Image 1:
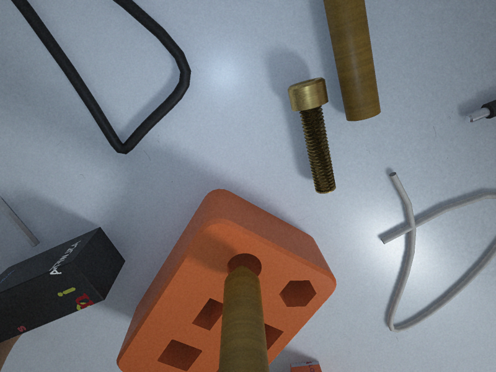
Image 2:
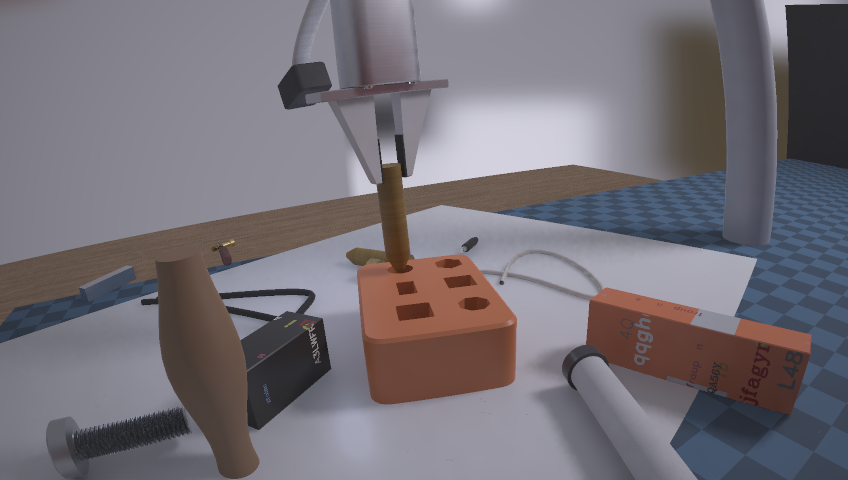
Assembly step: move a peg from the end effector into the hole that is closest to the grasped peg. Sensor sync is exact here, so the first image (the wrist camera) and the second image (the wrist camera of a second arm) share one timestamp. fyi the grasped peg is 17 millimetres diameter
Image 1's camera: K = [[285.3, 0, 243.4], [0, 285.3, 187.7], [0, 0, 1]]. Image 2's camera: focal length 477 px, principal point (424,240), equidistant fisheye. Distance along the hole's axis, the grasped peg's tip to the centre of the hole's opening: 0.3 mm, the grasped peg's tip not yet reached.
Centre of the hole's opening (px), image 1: (244,268)
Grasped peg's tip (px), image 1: (241,270)
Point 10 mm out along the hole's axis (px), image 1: (245,281)
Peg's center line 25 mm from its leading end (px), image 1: (242,307)
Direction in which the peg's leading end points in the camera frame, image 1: [-0.02, -0.37, 0.93]
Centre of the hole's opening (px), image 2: (400,269)
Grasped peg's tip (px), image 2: (399,269)
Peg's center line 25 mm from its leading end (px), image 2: (395,234)
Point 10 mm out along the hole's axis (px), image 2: (399,255)
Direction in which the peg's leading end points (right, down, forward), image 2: [0.10, 0.94, 0.31]
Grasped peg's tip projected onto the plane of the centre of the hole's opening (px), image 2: (399,269)
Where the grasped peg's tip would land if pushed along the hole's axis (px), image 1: (241,270)

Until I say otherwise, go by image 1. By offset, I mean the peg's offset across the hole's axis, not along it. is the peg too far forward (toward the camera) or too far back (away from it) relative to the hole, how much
too far back, 1 mm

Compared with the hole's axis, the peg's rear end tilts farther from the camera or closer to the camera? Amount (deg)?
0°

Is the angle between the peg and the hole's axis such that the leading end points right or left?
Right

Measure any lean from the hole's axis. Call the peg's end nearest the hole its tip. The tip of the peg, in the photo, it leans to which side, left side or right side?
right
